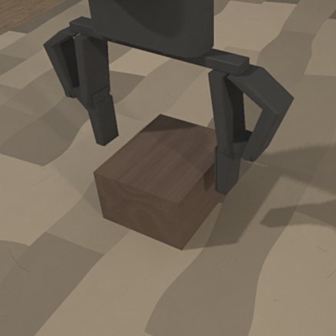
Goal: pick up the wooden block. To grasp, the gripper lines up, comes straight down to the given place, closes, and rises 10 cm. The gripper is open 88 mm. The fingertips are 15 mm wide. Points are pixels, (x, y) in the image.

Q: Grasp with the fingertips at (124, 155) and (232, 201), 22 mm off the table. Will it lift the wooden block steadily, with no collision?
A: Yes.
